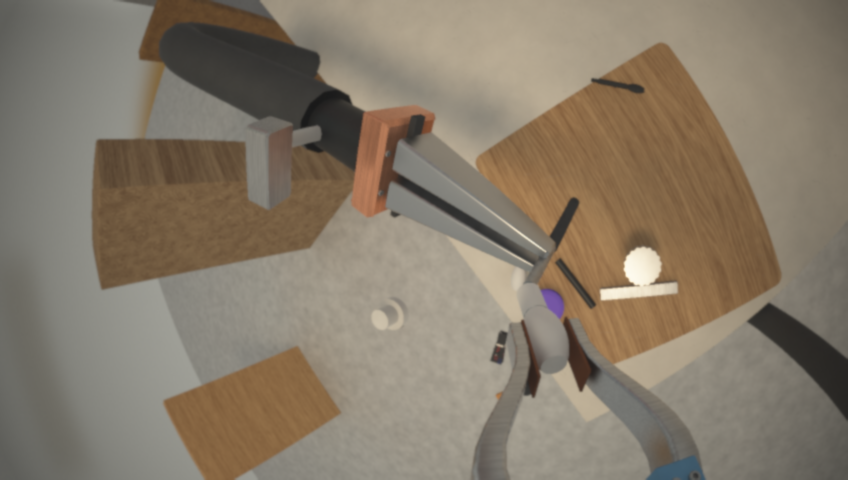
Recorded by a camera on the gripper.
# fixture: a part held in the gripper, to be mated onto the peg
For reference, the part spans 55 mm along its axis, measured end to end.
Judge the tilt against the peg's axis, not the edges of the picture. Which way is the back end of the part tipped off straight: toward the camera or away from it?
The back end is tipped toward the camera.
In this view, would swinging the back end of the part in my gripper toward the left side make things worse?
No
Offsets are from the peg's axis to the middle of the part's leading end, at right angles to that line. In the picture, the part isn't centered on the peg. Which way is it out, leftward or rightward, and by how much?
Rightward, 1 mm
